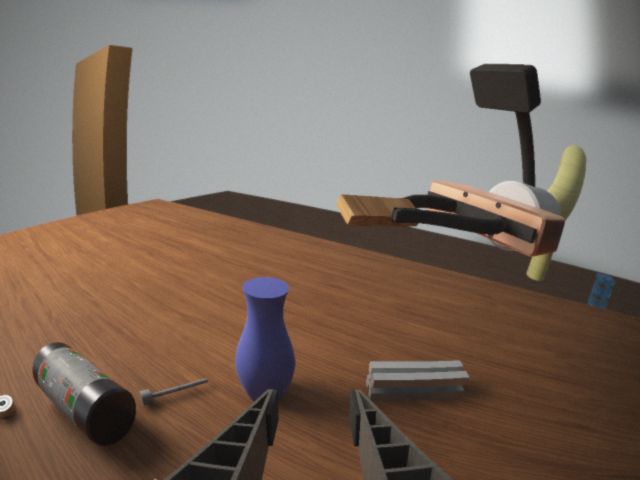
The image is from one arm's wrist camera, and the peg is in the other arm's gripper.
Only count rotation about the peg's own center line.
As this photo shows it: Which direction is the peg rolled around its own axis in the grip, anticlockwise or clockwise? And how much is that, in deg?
26° clockwise
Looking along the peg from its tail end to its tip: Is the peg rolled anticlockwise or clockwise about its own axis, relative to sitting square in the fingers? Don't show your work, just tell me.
anticlockwise
